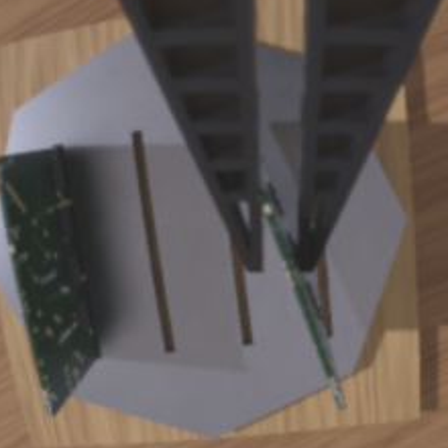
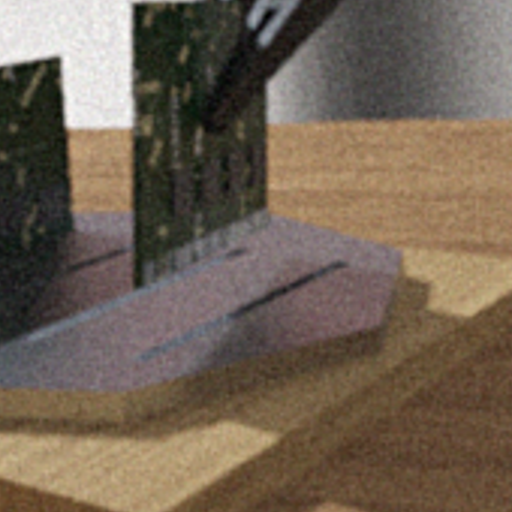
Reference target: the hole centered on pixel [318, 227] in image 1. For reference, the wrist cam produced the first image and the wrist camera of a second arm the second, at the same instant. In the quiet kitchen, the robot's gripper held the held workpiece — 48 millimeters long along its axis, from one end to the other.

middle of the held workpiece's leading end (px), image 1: x=286, y=235
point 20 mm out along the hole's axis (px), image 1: x=322, y=240
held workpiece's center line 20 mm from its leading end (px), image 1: x=287, y=244
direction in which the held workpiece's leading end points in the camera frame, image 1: [0.01, -0.24, 0.97]
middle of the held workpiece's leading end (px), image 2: x=209, y=254
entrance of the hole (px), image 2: x=252, y=305
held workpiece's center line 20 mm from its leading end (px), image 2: x=207, y=148
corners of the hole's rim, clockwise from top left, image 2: x=129, y=359, x=337, y=260, x=351, y=262, x=145, y=362
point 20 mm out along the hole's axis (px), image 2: x=245, y=198
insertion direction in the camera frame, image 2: [0.07, 1.00, 0.07]
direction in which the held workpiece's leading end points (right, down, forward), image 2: [0.01, 1.00, 0.01]
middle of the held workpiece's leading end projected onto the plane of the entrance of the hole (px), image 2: x=212, y=299
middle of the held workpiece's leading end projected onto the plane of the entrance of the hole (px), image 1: x=286, y=230
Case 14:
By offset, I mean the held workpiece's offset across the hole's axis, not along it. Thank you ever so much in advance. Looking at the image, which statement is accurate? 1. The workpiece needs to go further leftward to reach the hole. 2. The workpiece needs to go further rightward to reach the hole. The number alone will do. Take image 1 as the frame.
2
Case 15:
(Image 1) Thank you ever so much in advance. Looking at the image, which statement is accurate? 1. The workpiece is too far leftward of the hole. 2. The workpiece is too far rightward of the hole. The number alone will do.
1
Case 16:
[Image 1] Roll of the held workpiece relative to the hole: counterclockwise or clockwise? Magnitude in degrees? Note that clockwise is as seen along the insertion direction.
14.6° counterclockwise
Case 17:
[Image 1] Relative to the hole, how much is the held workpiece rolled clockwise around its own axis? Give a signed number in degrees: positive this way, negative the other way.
-14.6
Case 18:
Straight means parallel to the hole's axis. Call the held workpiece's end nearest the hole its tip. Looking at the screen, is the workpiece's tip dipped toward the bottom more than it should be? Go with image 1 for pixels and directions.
Yes
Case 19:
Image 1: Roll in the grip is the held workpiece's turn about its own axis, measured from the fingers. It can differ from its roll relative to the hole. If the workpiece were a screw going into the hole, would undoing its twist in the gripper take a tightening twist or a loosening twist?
It would take a tightening twist of 20.6 degrees.
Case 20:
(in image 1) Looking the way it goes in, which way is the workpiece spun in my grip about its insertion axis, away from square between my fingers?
Counterclockwise
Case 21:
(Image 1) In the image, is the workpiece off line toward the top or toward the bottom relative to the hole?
Toward the bottom
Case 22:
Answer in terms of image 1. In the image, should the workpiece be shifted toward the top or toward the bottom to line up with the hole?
Toward the top
